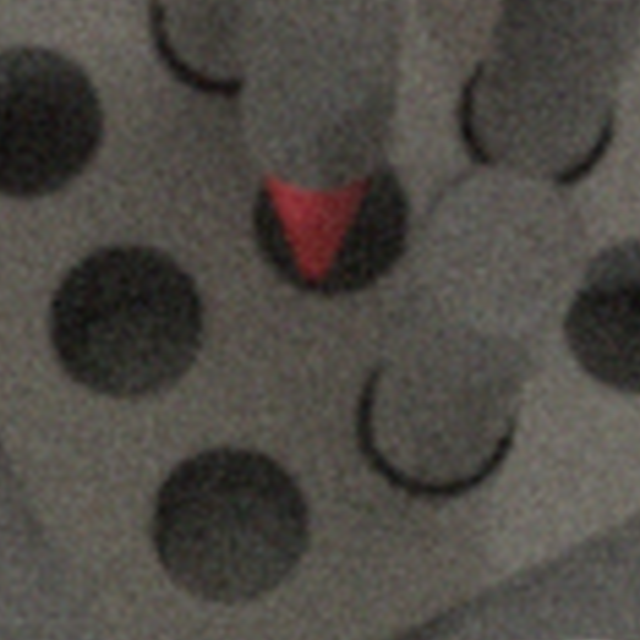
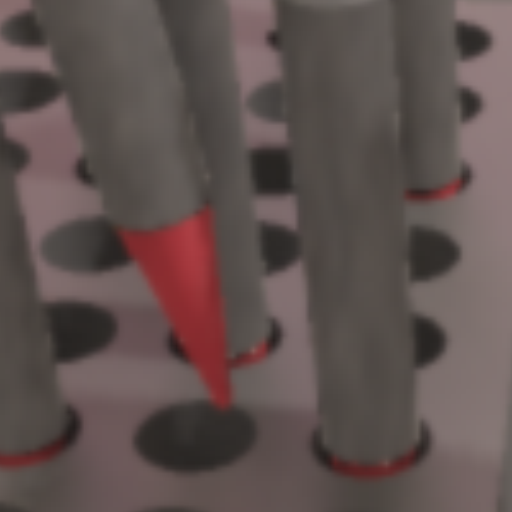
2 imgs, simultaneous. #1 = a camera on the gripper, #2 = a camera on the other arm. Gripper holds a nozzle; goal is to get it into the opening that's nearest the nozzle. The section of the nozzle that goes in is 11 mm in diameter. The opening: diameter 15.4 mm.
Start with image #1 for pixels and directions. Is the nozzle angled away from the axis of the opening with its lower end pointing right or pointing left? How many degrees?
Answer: 2 degrees right
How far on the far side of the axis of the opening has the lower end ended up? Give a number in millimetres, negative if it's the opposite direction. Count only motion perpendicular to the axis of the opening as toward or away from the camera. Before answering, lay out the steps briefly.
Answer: Image #1: lower end at (314, 266), opening at (331, 218)
Image #2: lower end at (224, 401), opening at (195, 435)
Let g be the gap along the axis, d the offset away from image #1's camera, and s the offset to the right in image #1
s ≈ -1.1 mm
In image #1 it looks -4.4 mm out along the axis: 0.28 g + 0.96 d + 0.01 s = -4.4
In image #2 it looks 3.6 mm out along the axis: 0.81 g + 0.43 d + 0.39 s = 3.6
Solving: g = 8.8 mm, d = -7.1 mm
Final answer: -7.1
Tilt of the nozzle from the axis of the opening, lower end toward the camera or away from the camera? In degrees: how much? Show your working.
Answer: Lower end at (314, 266)
30 mm back along its center line: (319, 99)
If it were straight, that would be at (323, 165)
The difference has a component of 67.1 px away from the camera
At about 12.3 px/mm, that's 67.1 / 12.3 = 5.5 mm
Its back end leans asin(5.5 / 30) = 11° that way, so its lower end points toward the camera
Final answer: 11 degrees toward
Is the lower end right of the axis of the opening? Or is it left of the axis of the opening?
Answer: left
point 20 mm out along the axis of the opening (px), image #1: (338, 152)
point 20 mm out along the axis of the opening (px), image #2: (173, 298)
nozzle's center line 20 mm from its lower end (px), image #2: (175, 252)
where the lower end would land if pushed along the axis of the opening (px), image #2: (233, 460)
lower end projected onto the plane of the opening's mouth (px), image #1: (312, 291)
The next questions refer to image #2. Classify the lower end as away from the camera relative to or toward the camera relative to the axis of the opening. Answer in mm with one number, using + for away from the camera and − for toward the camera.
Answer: -6.1
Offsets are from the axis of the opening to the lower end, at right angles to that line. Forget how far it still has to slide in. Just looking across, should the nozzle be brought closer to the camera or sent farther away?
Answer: farther away
